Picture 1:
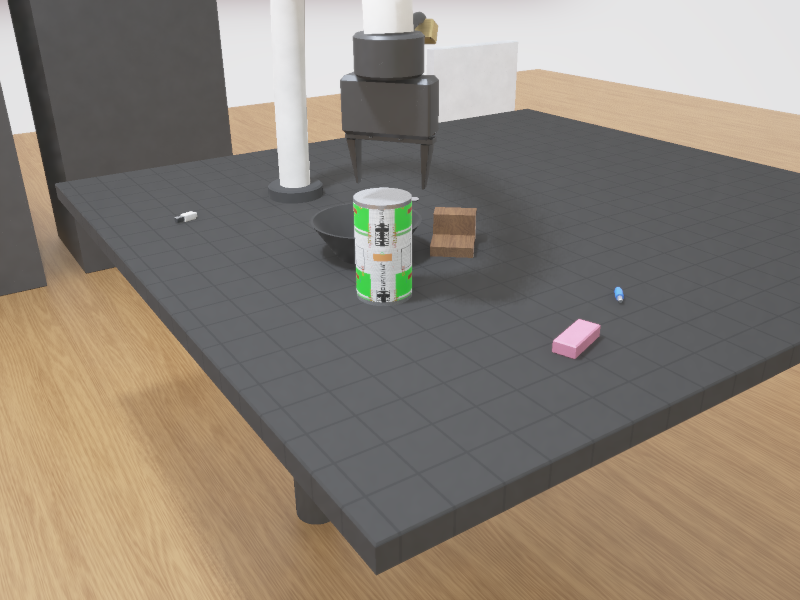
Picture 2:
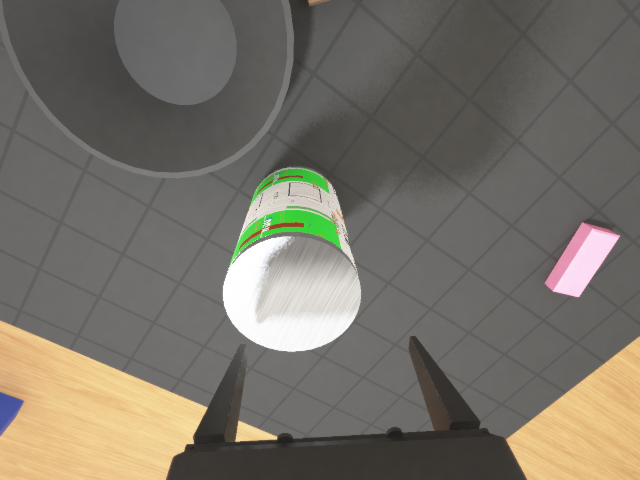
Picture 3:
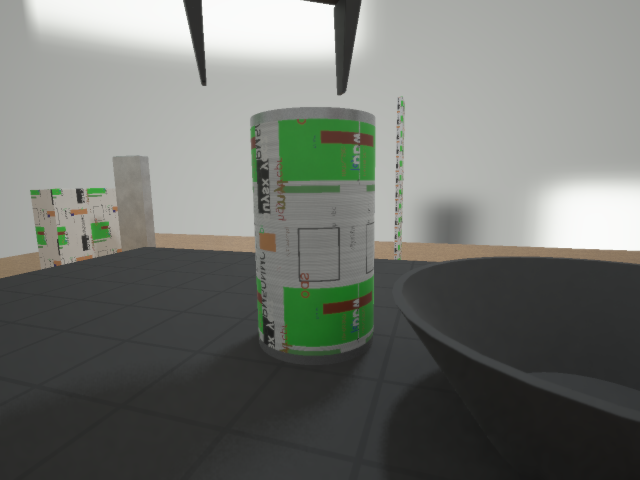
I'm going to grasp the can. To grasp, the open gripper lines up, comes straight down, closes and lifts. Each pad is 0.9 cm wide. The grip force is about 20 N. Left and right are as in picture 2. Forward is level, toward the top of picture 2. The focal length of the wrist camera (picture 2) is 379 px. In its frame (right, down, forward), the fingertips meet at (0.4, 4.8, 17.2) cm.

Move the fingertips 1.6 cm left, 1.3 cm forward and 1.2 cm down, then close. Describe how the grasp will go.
The fingers miss it, and close on air.

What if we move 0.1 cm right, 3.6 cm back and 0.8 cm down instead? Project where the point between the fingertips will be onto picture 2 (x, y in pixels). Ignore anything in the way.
(328, 389)

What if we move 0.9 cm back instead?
(328, 361)
